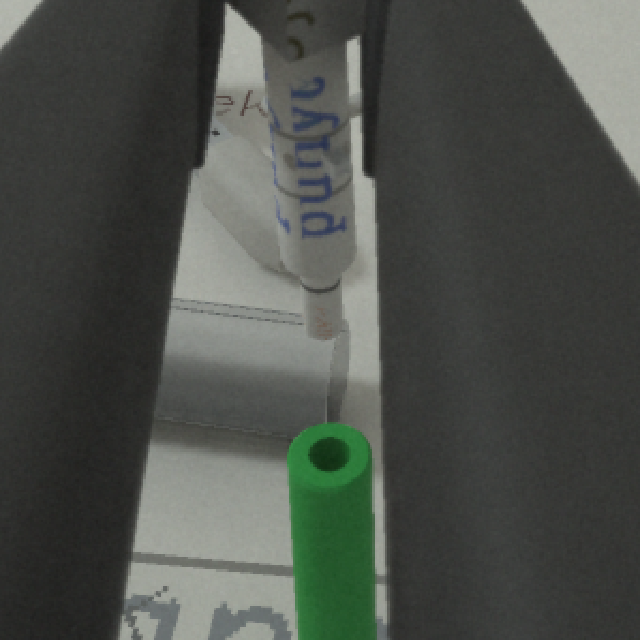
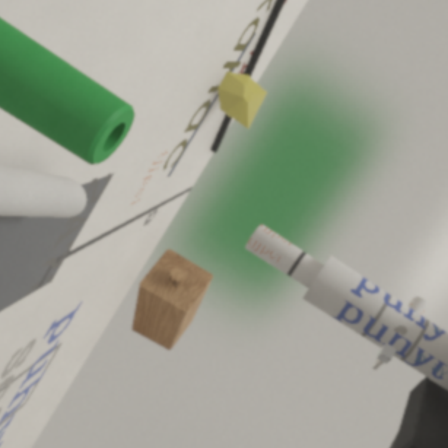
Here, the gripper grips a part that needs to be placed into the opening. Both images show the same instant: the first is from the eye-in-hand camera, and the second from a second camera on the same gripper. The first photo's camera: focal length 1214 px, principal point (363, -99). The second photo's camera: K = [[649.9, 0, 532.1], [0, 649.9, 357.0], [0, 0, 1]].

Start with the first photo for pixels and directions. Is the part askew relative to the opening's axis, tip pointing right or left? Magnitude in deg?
Right, 1.3°
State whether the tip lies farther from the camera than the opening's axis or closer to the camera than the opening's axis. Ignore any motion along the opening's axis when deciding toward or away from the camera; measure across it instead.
Closer
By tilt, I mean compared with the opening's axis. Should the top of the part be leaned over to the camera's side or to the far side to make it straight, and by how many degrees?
To the far side, 2.6 degrees.
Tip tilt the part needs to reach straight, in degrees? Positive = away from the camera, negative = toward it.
-2.6°
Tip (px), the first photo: (324, 326)
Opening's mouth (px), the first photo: (329, 454)
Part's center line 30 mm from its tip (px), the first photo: (304, 47)
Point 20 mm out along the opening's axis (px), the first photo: (323, 294)
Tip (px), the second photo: (253, 236)
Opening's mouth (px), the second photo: (114, 137)
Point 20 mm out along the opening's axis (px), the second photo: (271, 238)
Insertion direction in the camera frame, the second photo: [-0.77, -0.53, -0.36]
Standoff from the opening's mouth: 1.82 cm
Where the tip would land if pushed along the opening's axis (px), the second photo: (105, 141)
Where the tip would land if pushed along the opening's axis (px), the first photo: (330, 471)
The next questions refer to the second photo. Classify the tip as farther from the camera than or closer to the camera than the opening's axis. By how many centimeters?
Closer, 0.18 cm
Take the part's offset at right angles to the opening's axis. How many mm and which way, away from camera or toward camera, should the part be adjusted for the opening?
1.8 mm away from the camera.
